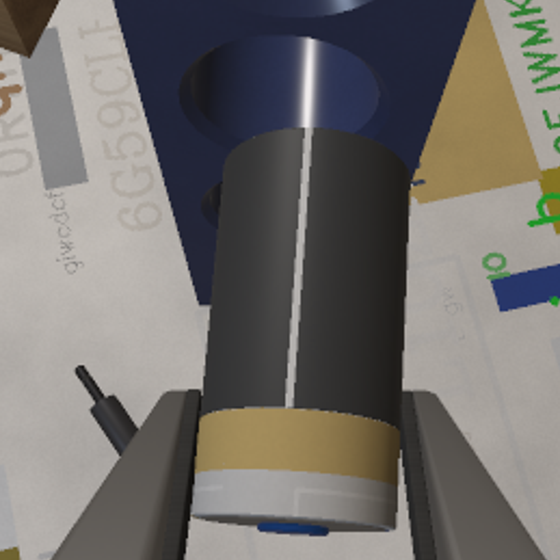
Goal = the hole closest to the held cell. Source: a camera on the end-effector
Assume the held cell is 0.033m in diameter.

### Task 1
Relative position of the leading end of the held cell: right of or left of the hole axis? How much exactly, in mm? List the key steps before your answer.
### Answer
Tip at (317, 178), hole at (284, 107)
Gap along the axis ≈ 12.6 mm
Pushed straight in, it lands at (319, 114)
Its miss has a component of 34.4 px right
Scale that way ≈ 5.57 px/mm
Offset = 34.4 / 5.57 = 6.2 mm
Final answer: 6.2 mm right
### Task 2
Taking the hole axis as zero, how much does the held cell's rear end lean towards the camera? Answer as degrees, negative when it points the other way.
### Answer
0
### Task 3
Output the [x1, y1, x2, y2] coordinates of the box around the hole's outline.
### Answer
[190, 43, 378, 157]
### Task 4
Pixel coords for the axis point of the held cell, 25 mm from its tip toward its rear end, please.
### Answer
(308, 312)
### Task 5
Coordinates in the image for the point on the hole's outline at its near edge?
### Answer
(284, 44)
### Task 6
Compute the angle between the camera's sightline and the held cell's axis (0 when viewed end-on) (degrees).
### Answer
62
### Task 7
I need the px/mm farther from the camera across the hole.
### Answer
3.3
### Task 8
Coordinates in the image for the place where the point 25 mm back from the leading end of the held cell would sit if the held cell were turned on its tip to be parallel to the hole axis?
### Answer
(312, 312)
